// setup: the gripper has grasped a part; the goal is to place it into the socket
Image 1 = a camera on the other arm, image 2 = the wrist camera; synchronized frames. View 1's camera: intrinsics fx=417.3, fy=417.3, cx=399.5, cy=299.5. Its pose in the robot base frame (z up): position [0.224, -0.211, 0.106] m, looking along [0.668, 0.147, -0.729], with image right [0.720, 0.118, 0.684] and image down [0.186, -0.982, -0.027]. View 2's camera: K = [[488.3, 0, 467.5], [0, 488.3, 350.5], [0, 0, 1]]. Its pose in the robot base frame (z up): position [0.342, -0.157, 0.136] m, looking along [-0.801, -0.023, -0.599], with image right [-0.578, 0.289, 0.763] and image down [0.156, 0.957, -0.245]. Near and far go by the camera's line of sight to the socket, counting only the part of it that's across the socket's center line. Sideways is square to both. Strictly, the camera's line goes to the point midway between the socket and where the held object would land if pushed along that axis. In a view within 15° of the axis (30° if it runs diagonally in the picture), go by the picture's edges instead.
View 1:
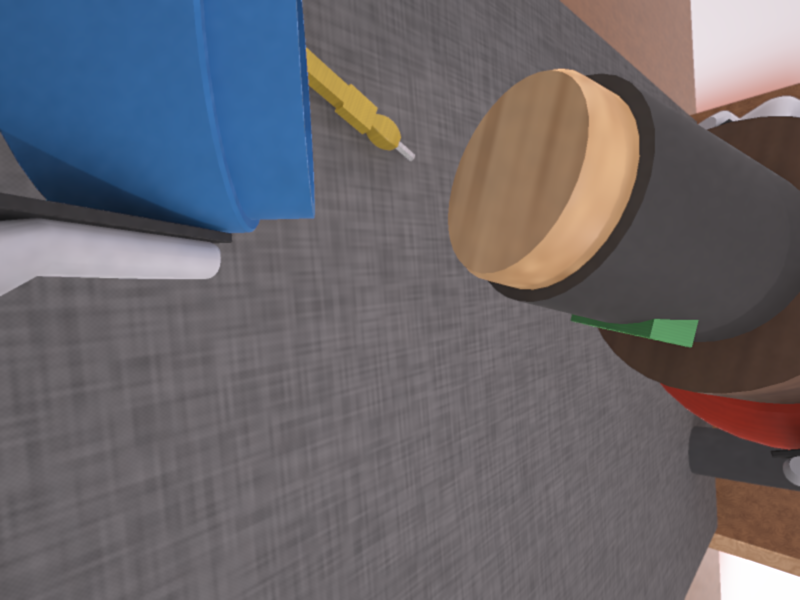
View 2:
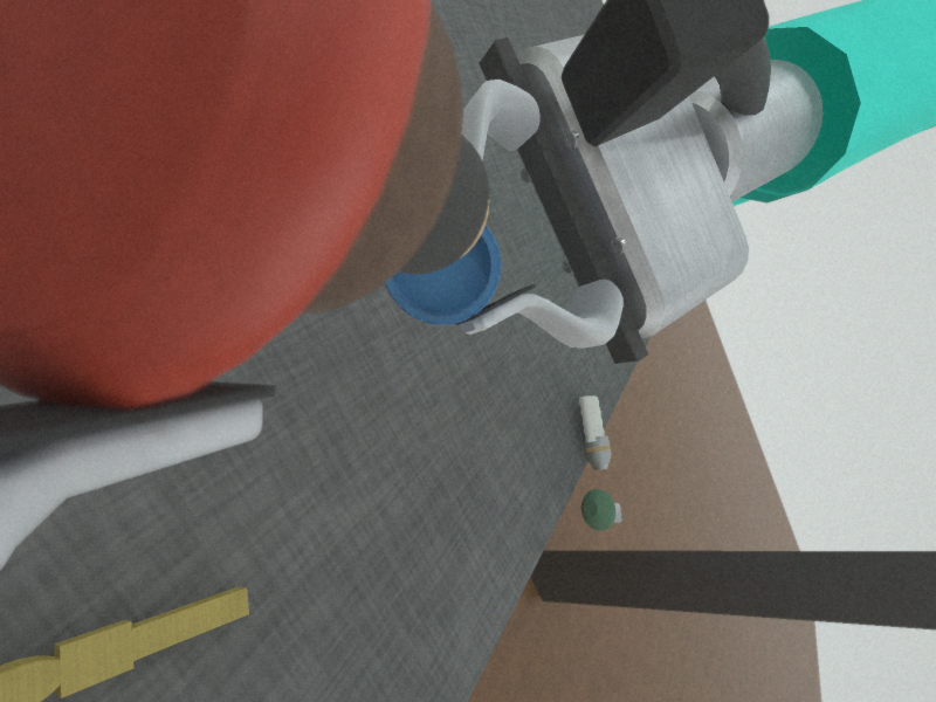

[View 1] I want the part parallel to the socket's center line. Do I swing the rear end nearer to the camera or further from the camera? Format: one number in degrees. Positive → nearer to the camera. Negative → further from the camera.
11
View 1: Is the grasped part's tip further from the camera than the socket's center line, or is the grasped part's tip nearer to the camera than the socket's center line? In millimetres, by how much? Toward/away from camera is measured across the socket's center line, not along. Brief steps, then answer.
Leading end at (504, 175), socket at (306, 96)
Gap along the axis ≈ 22.3 mm
Pushed straight in, it lands at (309, 177)
Its miss has a component of 2.2 px nearer to the camera
Scale that way ≈ 0.28 px/mm
Offset = 2.2 / 0.28 = 7.9 mm
=> nearer, 7.9 mm
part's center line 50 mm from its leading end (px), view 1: (734, 268)
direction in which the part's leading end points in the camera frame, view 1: [-0.88, -0.18, -0.43]
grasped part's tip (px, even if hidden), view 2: (432, 207)
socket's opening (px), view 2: (440, 265)
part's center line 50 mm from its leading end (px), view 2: (235, 105)
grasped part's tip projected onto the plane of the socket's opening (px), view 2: (437, 217)
